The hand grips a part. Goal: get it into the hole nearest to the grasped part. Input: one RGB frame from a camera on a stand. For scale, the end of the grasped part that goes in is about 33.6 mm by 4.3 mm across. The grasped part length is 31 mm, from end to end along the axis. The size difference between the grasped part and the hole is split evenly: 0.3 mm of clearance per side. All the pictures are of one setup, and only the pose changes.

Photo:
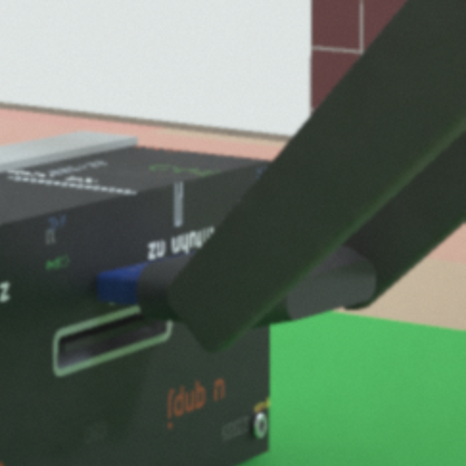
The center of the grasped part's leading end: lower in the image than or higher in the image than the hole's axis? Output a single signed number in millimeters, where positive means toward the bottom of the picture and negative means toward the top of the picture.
-10.3

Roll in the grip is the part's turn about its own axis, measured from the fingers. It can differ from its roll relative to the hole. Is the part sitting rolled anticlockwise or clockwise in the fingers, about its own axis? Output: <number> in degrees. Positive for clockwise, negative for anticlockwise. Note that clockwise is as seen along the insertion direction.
0

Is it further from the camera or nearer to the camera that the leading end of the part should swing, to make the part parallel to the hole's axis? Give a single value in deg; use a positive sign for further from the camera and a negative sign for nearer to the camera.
-5
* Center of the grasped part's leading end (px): (157, 273)
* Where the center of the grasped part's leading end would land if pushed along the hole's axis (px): (148, 272)
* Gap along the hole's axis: 1.5 mm

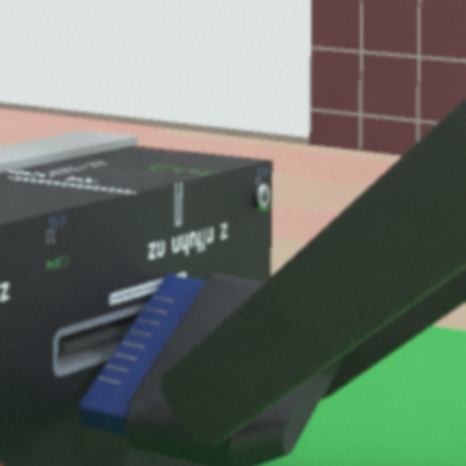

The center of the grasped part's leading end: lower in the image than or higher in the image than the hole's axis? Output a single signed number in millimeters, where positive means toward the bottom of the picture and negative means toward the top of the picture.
1.6

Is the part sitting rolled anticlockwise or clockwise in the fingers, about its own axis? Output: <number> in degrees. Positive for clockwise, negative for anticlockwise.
-28

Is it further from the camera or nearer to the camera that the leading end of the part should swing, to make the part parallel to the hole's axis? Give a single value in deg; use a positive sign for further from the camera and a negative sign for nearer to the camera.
5
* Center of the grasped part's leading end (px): (125, 347)
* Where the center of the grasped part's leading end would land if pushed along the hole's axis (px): (119, 346)
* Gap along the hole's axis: 1.2 mm

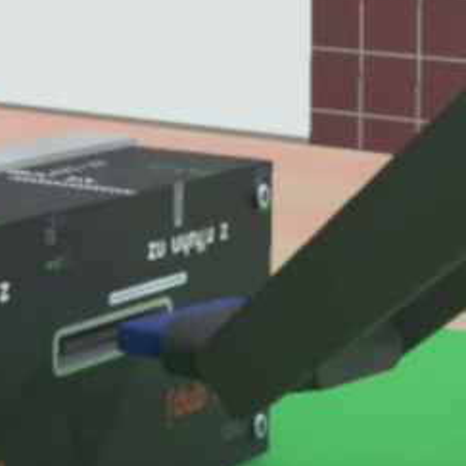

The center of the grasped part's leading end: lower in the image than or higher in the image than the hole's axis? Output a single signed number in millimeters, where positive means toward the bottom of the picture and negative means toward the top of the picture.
-3.2

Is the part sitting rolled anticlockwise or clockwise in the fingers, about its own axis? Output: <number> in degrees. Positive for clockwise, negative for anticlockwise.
1

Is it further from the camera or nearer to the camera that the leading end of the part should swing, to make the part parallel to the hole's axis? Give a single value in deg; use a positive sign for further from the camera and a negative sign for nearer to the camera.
-2
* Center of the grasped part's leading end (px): (175, 323)
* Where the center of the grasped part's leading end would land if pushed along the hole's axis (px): (119, 314)
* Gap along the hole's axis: 9.7 mm

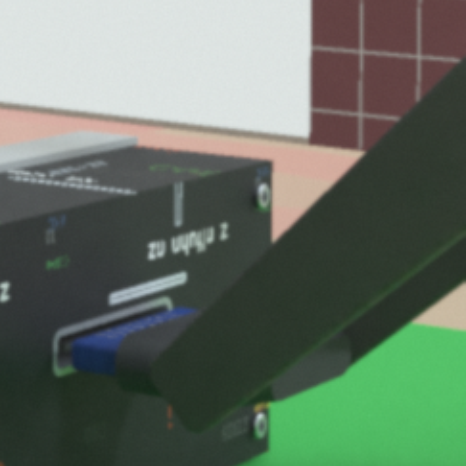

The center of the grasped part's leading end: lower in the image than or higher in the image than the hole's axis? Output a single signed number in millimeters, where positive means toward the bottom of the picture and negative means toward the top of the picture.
0.0

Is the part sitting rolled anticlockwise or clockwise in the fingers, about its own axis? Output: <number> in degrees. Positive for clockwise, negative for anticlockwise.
0

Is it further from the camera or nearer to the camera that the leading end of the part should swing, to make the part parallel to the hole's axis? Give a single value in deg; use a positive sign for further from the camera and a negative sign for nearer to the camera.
0
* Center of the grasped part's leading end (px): (127, 337)
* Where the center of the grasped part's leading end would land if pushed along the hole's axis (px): (114, 335)
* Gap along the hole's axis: 2.2 mm

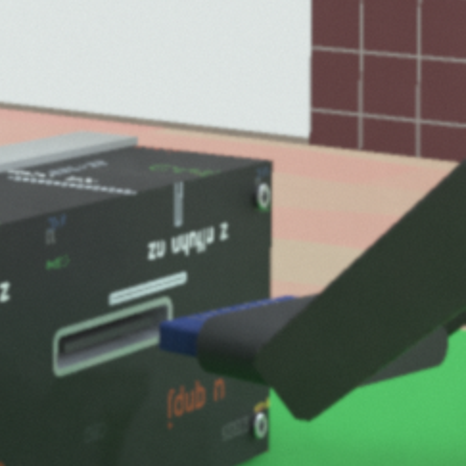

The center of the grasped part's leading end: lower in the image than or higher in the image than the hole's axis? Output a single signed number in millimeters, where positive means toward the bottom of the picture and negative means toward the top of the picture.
-4.7

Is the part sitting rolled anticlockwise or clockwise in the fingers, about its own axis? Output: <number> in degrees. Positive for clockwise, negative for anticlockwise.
0

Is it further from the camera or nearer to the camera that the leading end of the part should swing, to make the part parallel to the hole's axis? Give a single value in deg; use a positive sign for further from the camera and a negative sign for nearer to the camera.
-9
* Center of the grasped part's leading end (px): (225, 321)
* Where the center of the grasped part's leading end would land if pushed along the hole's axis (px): (148, 309)
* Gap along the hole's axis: 13.4 mm

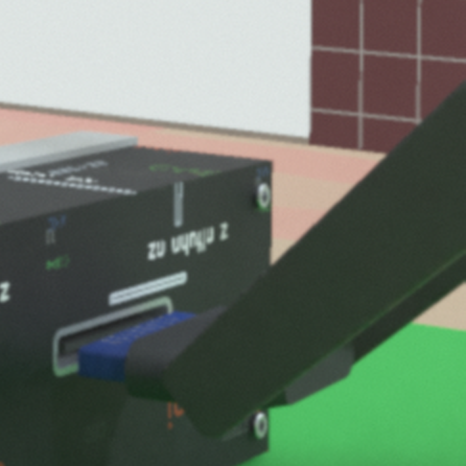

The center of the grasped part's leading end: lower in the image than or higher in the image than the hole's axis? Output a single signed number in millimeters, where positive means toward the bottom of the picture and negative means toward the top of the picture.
0.8

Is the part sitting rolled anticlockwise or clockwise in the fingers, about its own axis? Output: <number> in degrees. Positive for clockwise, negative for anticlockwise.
0

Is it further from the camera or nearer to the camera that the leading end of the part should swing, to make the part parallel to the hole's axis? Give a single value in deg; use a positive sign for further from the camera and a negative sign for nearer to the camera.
3
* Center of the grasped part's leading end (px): (127, 342)
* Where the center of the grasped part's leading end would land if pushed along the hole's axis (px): (104, 338)
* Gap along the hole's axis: 4.0 mm

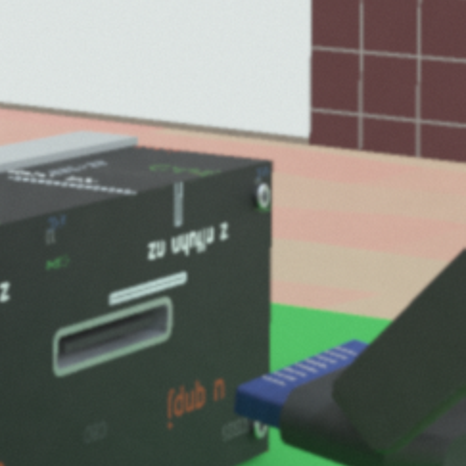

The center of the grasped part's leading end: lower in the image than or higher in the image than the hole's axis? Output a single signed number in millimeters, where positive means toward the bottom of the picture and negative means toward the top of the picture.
1.5

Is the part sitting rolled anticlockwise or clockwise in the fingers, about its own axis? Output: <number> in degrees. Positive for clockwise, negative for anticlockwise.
-20

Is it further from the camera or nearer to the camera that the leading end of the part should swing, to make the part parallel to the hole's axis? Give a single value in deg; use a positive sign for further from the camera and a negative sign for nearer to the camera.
-3
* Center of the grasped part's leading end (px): (295, 375)
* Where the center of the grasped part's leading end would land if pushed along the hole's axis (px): (119, 345)
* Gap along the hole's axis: 29.6 mm

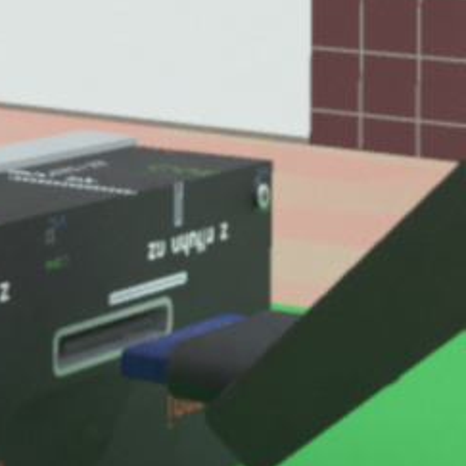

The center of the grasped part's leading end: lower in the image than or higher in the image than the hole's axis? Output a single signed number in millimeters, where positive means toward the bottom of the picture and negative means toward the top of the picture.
-0.1

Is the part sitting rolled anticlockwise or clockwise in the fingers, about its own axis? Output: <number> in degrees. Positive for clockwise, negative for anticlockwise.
15

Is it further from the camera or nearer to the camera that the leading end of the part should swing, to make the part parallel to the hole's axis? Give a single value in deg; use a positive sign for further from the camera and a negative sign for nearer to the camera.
0
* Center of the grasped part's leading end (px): (175, 344)
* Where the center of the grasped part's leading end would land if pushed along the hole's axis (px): (115, 334)
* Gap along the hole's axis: 10.5 mm
